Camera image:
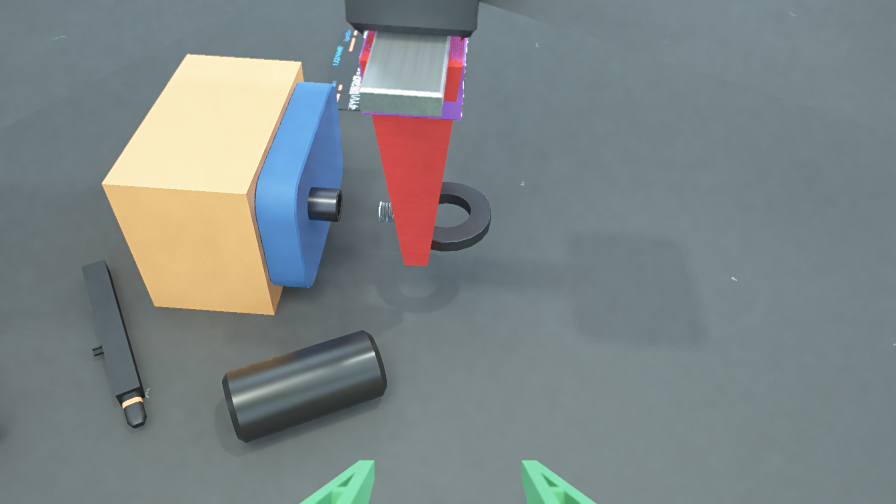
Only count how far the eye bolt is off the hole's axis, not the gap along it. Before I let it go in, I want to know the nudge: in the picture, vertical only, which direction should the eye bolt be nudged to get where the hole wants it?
Up
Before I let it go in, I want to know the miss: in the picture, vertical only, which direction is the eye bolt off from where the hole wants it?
Down
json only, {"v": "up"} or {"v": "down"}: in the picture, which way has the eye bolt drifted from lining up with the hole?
{"v": "down"}
